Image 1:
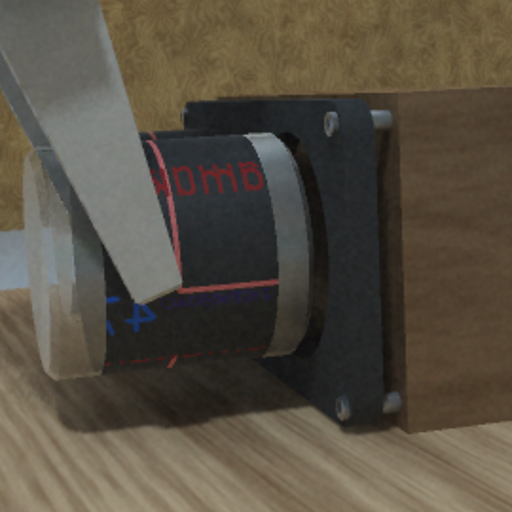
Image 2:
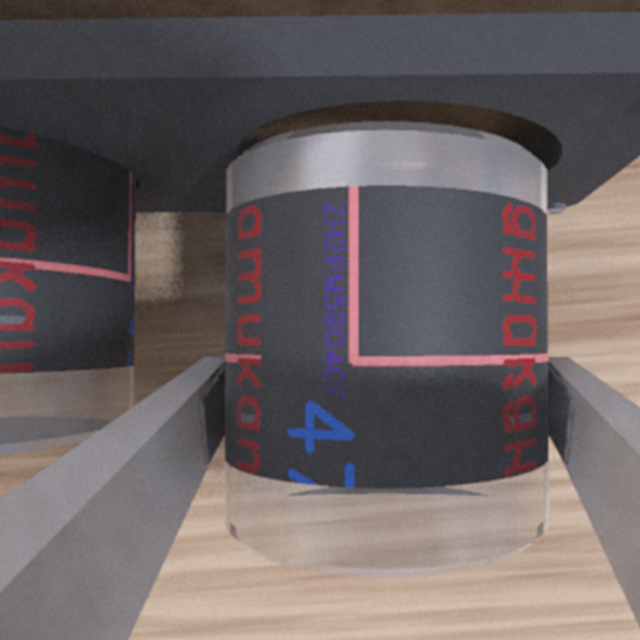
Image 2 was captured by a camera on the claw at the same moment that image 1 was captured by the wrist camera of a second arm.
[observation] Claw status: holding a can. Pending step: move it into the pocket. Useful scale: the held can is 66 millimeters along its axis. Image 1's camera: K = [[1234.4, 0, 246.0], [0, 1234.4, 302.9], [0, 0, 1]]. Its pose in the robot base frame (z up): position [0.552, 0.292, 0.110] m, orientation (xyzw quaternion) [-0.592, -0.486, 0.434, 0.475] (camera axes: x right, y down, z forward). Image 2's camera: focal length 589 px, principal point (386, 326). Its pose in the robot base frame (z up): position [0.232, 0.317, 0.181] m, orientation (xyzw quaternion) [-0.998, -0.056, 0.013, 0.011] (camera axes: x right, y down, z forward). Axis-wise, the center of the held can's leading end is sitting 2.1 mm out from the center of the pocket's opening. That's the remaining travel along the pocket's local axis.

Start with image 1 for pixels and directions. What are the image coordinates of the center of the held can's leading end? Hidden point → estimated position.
(281, 243)
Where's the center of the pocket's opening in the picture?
(292, 246)
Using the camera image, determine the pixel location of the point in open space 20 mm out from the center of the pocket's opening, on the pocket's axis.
(219, 252)
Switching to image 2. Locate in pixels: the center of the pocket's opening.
(398, 164)
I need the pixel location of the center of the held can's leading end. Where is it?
(386, 175)
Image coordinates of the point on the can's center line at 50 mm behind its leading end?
(386, 435)
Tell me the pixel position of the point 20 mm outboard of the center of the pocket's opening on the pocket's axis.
(399, 267)
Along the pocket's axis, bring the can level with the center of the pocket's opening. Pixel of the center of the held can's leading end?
(386, 164)
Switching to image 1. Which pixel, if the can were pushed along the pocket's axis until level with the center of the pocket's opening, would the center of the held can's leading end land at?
(289, 243)
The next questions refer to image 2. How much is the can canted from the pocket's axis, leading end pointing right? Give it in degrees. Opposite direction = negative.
0
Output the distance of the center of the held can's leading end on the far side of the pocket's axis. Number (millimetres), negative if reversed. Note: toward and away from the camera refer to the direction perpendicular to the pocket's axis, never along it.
-0.5
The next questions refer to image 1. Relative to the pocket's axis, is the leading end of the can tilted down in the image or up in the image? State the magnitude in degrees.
0 degrees
